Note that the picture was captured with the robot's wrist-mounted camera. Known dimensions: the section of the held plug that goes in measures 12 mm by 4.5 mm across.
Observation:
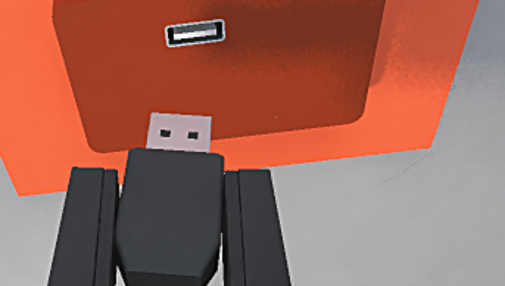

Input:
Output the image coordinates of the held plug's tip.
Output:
[181, 122]

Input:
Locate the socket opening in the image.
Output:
[195, 33]

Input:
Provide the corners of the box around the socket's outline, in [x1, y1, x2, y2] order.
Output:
[166, 20, 222, 45]

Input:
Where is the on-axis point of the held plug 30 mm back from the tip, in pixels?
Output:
[167, 245]

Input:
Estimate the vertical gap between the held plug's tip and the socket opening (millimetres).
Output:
27 mm

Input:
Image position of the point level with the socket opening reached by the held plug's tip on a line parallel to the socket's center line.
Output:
[171, 36]

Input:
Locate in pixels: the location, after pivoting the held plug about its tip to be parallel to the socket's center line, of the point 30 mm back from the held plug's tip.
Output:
[195, 246]

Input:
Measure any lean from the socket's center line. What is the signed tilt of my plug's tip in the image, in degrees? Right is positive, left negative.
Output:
9°

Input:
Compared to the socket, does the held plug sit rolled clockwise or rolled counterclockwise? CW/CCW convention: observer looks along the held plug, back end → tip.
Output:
Clockwise

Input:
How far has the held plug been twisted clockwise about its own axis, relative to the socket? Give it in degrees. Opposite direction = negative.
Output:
6
